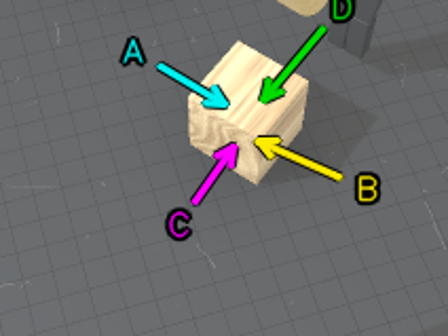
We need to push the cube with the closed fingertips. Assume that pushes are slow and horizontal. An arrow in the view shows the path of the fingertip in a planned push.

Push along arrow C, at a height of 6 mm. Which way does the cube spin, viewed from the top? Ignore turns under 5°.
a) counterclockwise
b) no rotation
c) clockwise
b
